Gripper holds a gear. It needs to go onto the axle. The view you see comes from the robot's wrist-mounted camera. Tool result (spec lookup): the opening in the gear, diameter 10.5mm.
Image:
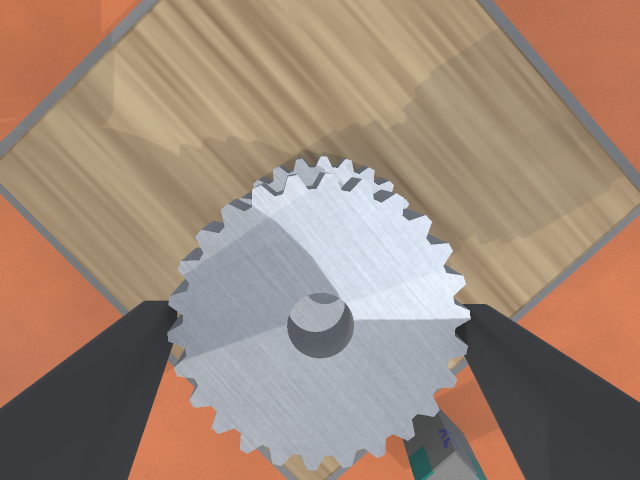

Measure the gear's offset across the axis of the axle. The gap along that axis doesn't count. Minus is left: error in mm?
-2 mm

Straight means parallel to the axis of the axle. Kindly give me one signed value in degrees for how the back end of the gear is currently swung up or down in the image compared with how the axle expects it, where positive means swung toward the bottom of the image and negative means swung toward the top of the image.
-2°

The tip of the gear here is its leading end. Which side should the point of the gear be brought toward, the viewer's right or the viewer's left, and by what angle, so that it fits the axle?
The viewer's right, 2°

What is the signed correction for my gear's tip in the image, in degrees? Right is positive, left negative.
2°

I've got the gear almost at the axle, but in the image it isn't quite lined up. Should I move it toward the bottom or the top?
top

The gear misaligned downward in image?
Yes
